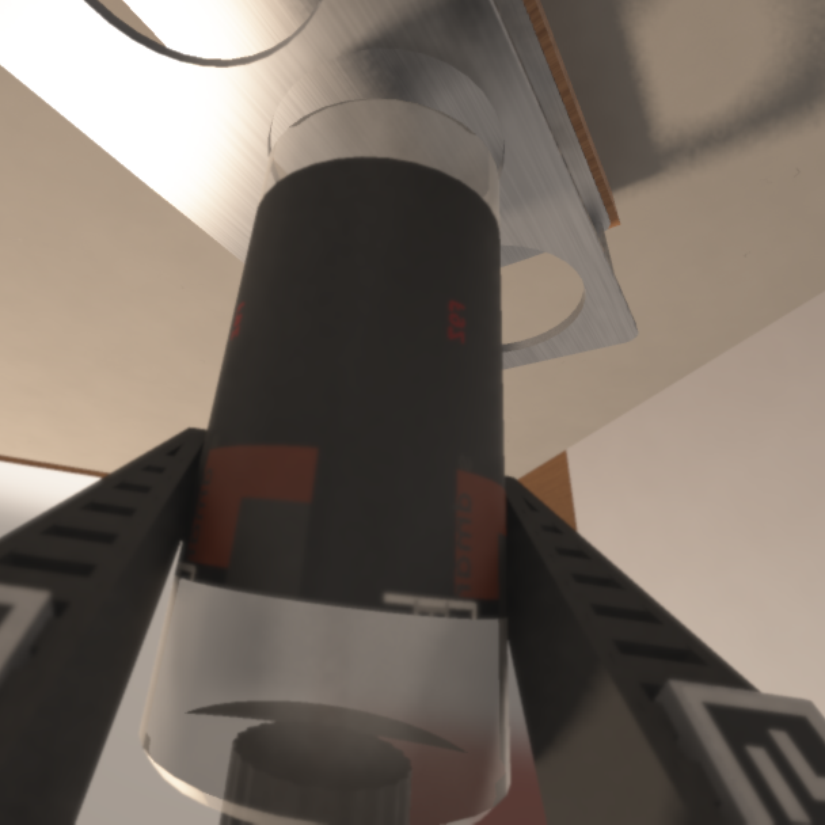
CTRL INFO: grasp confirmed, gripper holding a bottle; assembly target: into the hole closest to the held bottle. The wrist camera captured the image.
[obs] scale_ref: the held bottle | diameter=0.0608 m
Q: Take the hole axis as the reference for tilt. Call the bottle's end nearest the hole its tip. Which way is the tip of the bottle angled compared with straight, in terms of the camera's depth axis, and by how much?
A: Toward the camera, 9°
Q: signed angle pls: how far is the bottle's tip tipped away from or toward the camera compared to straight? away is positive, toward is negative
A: -9°
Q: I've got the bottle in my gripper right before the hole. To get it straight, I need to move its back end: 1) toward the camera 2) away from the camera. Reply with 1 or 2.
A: 1
